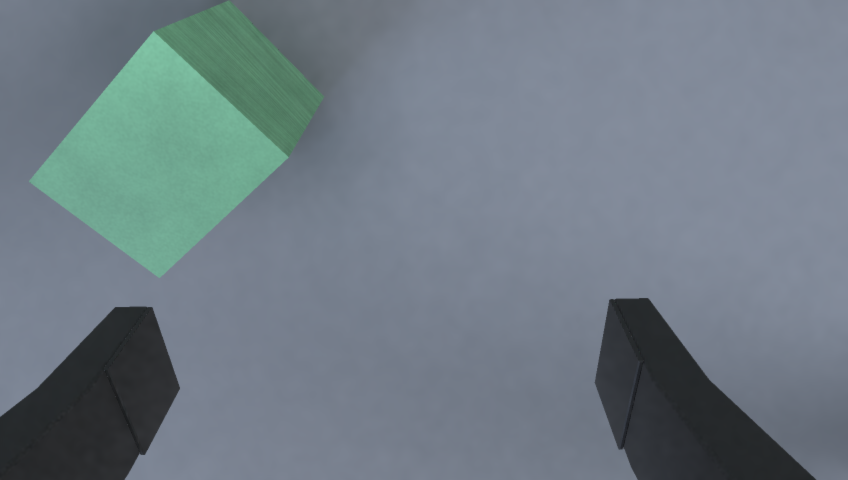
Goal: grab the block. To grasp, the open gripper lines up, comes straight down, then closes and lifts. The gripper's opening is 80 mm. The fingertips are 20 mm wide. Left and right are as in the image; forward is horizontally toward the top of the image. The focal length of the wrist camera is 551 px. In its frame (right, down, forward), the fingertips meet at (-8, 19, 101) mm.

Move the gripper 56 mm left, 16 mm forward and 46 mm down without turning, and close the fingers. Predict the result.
It's held firmly, and lifts cleanly.

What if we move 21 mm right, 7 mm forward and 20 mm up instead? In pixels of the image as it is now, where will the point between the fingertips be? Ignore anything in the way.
(513, 400)

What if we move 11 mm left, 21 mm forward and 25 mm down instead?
(335, 184)

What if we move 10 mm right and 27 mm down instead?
(434, 265)
